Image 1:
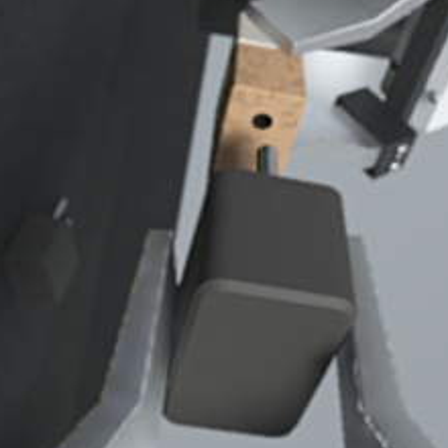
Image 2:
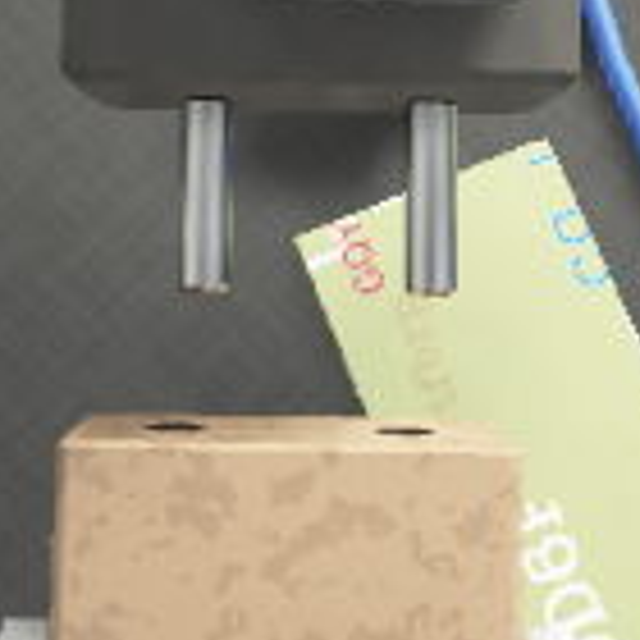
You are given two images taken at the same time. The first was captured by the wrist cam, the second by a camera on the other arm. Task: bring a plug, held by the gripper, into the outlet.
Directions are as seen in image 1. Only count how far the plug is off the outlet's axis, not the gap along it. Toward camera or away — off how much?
2 mm toward the camera.
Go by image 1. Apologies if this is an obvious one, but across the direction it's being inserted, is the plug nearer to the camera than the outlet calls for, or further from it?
nearer
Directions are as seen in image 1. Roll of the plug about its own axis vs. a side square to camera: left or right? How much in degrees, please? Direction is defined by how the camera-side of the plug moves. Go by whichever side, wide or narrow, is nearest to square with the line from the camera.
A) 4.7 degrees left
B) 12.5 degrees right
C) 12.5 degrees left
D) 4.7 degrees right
B
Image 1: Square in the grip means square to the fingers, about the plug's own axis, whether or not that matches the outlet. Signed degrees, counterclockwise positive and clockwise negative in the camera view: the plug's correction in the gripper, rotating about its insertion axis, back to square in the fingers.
12.7°
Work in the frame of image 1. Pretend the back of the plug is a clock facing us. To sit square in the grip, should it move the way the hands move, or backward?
It should move backward, 12.7°.
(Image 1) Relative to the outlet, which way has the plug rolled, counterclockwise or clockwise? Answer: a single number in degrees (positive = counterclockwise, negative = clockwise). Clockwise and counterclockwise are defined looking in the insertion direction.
-0.9
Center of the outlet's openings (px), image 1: [253, 151]
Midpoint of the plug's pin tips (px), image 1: [256, 181]
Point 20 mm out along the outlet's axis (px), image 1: [250, 220]
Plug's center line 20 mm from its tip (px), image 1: [254, 262]
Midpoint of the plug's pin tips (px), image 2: [316, 293]
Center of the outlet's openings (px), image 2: [289, 429]
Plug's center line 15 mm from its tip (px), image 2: [318, 115]
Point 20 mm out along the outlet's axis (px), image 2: [292, 188]
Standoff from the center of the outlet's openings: 11 mm
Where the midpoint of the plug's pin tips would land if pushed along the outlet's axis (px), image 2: [315, 430]
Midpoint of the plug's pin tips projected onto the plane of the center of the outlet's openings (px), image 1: [257, 145]
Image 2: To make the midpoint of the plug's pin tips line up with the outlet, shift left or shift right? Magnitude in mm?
Left, 2 mm
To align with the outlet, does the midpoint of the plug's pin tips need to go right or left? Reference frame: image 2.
Left
